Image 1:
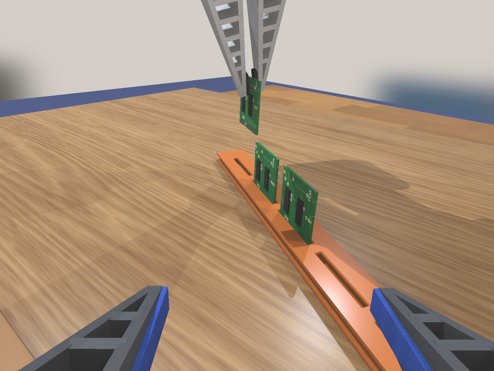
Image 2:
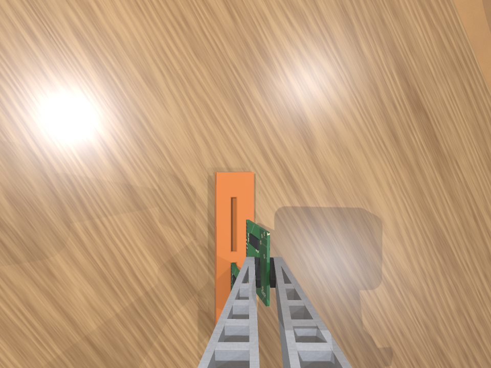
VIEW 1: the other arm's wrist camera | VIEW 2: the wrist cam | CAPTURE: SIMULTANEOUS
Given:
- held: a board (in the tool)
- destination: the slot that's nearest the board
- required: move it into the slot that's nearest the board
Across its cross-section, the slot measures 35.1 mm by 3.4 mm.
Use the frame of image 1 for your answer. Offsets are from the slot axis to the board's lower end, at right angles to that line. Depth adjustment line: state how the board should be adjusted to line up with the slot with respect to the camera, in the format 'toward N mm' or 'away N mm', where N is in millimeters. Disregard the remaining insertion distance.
away 7.2 mm
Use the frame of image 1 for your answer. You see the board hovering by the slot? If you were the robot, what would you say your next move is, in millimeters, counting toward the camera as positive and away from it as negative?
-7.2 mm
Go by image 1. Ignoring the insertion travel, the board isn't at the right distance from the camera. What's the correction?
Move it farther from the camera.
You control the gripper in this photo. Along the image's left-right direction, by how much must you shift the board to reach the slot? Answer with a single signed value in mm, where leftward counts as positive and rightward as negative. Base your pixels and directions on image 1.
+3.2 mm
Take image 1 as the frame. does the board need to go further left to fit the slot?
yes
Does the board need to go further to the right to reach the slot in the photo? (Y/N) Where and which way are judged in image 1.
N
